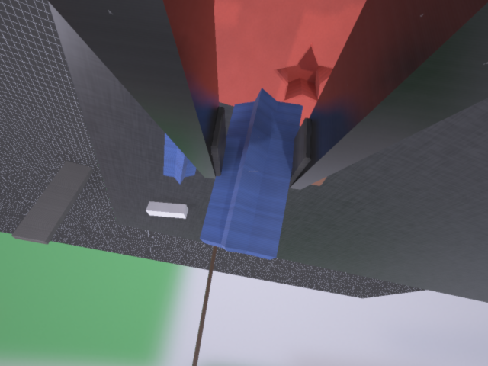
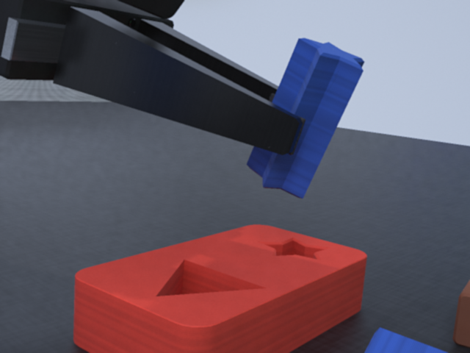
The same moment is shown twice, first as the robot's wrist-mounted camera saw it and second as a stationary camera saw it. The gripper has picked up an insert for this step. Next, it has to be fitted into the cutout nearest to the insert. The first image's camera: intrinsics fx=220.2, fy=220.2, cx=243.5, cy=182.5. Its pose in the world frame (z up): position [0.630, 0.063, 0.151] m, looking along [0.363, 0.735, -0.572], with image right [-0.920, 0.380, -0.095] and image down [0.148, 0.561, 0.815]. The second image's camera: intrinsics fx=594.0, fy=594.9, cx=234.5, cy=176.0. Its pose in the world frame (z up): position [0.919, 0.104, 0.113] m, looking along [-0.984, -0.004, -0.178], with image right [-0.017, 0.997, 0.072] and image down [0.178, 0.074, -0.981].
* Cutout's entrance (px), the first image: [305, 79]
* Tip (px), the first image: [269, 109]
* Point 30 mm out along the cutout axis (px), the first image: [308, 113]
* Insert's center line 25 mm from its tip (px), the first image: [258, 159]
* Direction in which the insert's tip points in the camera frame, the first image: [0.22, -0.95, 0.23]
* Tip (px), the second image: [277, 180]
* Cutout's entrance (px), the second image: [294, 248]
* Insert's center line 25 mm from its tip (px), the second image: [299, 133]
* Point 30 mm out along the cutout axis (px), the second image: [300, 189]
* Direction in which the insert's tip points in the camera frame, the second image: [-0.34, 0.84, 0.42]
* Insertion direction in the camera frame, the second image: [-0.07, 0.98, 0.18]
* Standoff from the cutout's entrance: 36.3 mm
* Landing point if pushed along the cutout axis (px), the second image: [271, 256]
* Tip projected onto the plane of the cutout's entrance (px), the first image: [271, 68]
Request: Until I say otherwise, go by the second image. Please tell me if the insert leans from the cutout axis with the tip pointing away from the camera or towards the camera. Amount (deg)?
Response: 14° away
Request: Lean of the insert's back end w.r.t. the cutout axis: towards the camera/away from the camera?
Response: Towards
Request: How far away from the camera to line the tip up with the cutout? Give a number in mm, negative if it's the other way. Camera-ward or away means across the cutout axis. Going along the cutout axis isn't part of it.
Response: 17.2
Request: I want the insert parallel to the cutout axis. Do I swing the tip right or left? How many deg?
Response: 18° right
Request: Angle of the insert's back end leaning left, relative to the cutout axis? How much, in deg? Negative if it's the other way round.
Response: -18
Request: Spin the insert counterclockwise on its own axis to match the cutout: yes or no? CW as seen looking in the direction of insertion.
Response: No
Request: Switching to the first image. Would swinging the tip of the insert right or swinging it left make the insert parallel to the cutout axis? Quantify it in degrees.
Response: 11° left
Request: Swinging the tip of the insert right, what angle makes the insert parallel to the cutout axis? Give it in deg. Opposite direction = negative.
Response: -11
